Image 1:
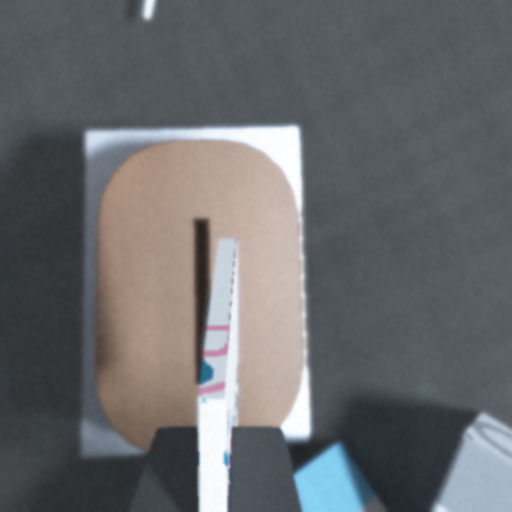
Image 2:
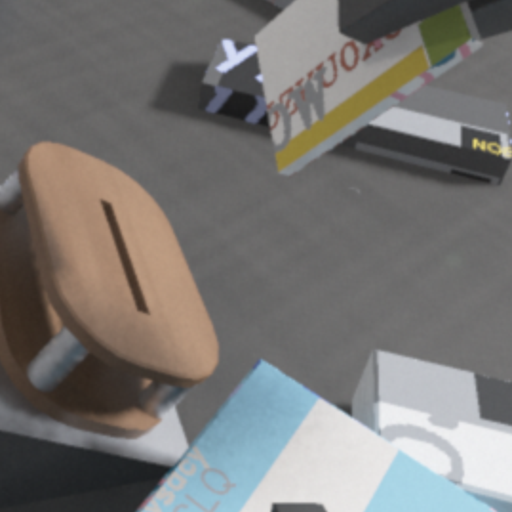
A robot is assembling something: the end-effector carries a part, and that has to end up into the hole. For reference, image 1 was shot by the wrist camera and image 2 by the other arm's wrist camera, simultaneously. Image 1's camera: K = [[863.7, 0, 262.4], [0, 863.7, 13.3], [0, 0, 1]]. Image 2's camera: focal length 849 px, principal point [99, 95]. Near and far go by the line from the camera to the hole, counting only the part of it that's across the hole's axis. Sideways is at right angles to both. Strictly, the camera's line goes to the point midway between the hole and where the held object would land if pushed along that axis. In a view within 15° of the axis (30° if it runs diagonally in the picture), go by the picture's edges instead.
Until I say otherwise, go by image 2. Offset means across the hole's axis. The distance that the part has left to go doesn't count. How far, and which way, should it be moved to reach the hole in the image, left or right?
1.3 mm left
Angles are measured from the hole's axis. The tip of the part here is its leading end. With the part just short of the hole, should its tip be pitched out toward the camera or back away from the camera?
Out toward the camera
